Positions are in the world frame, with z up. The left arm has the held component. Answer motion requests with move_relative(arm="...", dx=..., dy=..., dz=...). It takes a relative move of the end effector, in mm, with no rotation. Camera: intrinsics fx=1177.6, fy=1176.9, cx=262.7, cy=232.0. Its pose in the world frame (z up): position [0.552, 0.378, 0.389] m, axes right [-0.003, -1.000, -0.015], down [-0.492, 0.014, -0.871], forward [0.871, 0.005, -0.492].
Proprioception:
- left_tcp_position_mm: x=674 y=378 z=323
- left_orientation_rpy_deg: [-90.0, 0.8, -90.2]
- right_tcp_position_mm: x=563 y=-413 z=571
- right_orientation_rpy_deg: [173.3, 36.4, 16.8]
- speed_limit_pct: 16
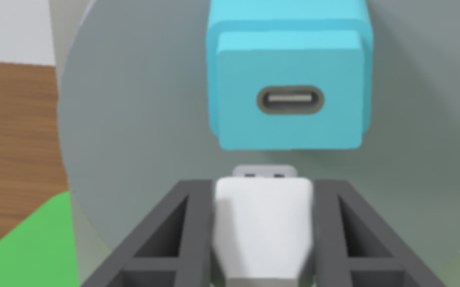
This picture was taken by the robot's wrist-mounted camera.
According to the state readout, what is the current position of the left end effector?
x=674 y=378 z=323

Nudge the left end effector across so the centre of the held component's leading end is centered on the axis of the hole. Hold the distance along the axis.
move_relative(arm="left", dx=0, dy=-4, dz=-6)

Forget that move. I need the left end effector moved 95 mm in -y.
move_relative(arm="left", dx=0, dy=-95, dz=0)
